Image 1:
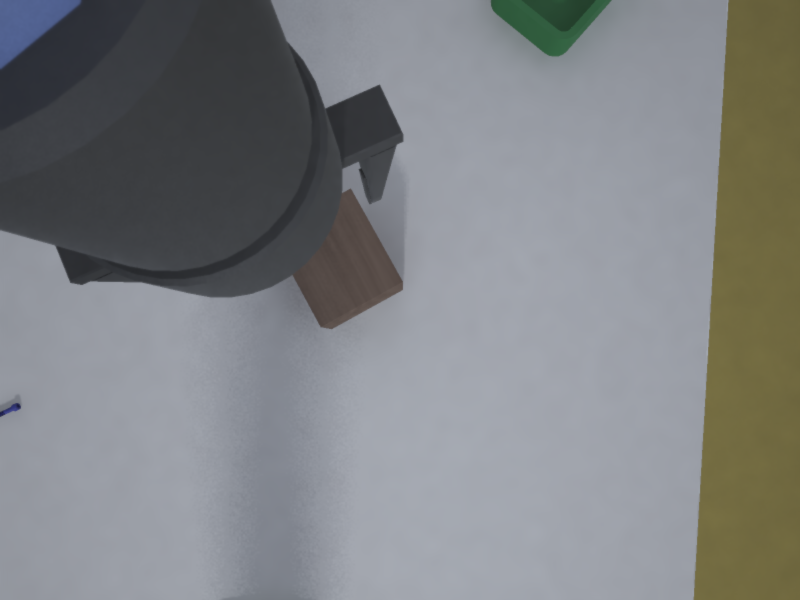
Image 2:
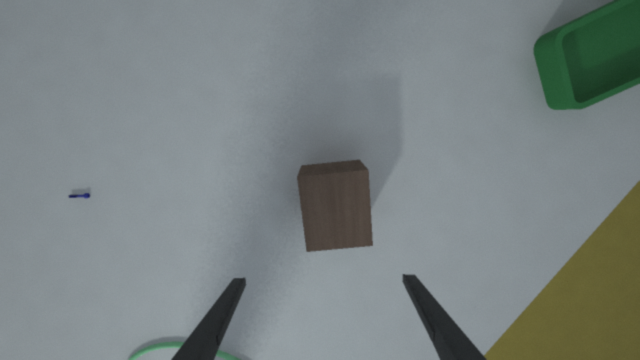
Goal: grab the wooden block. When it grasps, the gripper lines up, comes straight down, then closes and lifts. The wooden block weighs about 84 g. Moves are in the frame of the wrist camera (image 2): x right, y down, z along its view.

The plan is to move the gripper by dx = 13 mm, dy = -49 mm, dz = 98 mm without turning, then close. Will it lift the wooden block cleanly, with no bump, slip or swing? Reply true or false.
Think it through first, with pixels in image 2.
Open fingertips: (295, 176) and (380, 174)
Their height above the table: 17 mm
Way in: clear.
The fingers overlap it by 28 mm from their tips.
Width at the pads: 51 mm
Once gripped, the pads press on it head-on.
Weight: about 84 g
Center of mass: (334, 202), 22 mm horizontally from the middle of where it's gripped
The pads can hold that.
Answer: true
